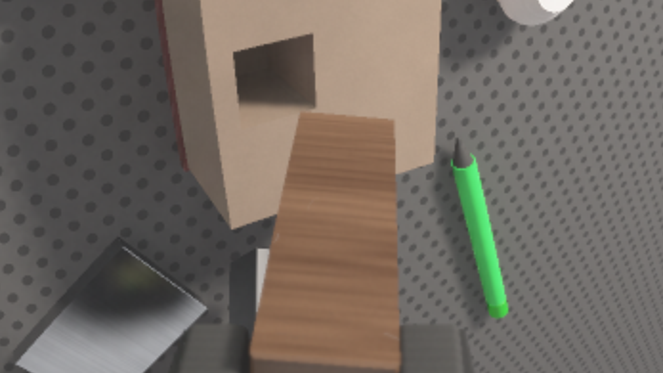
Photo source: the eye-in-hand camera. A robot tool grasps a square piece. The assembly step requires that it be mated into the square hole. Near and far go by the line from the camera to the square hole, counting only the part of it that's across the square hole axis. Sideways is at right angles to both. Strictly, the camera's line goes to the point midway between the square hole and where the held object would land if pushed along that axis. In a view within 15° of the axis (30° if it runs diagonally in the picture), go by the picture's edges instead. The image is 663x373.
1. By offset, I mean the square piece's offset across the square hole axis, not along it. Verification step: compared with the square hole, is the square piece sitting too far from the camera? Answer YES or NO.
YES
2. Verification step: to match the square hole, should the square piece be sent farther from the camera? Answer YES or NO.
NO
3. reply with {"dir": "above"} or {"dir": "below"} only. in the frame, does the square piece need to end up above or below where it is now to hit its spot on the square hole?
{"dir": "above"}
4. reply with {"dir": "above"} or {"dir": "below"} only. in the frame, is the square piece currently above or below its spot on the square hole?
{"dir": "below"}
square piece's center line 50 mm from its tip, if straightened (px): (474, 276)
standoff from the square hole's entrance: 34.8 mm
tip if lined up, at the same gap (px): (338, 135)
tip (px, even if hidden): (343, 154)
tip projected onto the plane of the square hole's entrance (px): (281, 98)
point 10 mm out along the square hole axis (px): (292, 95)
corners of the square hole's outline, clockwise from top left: (232, 52), (312, 33), (316, 108), (241, 129)
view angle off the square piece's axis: 29.8°
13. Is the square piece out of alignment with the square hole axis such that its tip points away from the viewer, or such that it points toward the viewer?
away
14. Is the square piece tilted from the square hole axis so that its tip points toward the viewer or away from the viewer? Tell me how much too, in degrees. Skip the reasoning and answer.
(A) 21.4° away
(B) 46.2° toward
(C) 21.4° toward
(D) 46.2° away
A
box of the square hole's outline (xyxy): [232, 33, 316, 129]
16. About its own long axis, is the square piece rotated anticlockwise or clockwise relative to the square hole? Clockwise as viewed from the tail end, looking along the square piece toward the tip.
clockwise
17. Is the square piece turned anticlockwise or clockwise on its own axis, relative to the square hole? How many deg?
clockwise, 6.4°
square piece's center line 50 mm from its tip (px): (330, 298)
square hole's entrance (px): (276, 81)
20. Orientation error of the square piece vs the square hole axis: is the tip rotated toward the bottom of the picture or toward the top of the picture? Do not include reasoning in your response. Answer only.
up
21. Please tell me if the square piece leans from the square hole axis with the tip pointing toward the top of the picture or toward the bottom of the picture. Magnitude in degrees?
up, 23.1°
